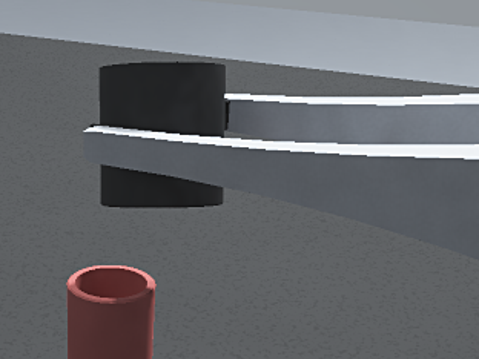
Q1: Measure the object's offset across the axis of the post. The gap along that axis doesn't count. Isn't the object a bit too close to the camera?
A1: Yes
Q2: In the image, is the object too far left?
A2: No
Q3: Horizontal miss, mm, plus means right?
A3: 10.1 mm
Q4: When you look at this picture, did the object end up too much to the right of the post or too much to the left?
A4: right
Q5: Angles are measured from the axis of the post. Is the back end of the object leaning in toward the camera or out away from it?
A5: away
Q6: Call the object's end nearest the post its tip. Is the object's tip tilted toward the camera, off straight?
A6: Yes.
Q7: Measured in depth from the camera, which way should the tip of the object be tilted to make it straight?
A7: Away from the camera
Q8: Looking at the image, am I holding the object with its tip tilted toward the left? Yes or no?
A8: No
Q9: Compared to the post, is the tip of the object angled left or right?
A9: Right.
